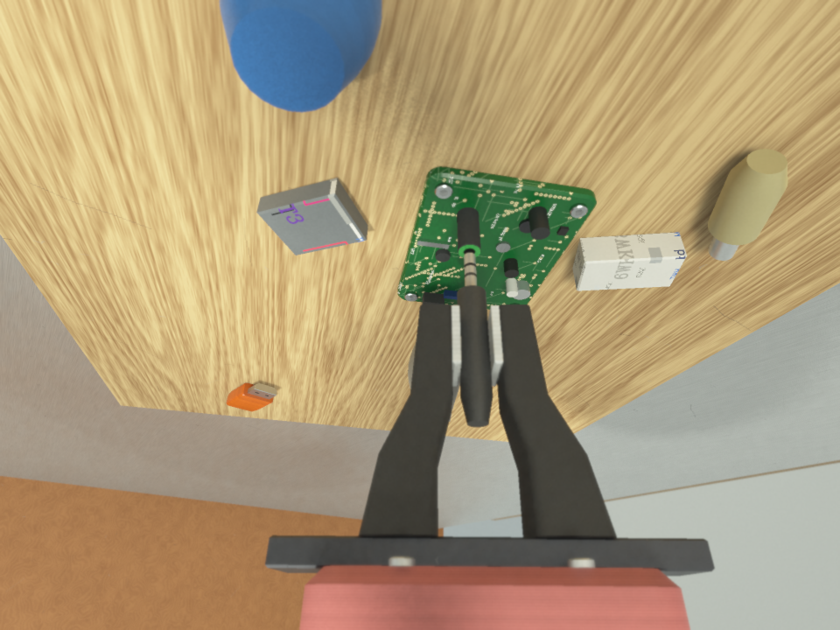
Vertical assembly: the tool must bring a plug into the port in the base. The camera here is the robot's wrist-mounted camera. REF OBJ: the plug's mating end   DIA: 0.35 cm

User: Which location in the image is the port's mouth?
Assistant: (469, 251)
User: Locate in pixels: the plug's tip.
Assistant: (469, 254)
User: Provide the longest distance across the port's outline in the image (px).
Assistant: 12 px
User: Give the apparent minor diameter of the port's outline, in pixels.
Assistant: 7 px
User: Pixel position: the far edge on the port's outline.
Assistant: (469, 255)
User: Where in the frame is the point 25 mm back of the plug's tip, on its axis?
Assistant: (473, 326)
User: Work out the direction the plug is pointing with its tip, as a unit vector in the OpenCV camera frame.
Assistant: [0.01, -0.85, 0.52]
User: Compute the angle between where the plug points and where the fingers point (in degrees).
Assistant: 0 degrees
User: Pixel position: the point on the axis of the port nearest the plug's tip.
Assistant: (469, 255)
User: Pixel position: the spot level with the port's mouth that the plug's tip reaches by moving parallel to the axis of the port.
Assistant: (469, 251)
